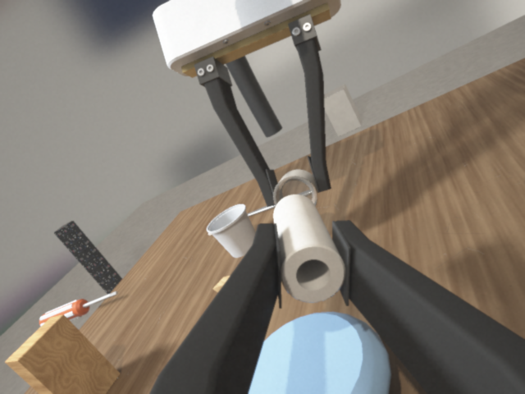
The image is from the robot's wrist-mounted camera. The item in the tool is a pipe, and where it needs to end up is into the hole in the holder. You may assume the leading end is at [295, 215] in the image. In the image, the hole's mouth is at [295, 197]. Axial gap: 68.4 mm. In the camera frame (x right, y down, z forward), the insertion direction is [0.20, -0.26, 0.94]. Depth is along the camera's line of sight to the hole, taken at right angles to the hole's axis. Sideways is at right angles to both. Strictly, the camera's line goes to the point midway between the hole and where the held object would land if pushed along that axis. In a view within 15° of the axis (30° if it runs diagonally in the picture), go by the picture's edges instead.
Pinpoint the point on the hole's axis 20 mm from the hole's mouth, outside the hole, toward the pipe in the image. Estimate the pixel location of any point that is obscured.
[291, 205]
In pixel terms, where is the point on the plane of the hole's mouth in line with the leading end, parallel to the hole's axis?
[306, 186]
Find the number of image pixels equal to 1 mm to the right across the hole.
1.4
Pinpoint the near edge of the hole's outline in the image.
[301, 182]
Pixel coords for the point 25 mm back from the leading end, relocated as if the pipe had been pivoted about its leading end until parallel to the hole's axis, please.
[289, 231]
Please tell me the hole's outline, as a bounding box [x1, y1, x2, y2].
[278, 181, 312, 213]
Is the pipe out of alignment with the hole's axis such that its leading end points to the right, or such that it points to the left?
left
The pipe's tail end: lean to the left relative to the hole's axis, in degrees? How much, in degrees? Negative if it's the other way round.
-12
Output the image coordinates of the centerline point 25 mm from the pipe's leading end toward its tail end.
[300, 232]
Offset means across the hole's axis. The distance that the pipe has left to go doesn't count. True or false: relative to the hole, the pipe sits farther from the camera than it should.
False
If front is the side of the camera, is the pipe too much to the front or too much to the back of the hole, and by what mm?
Too much to the front, 11 mm.
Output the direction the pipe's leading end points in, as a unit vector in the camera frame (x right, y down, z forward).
[-0.01, -0.27, 0.96]
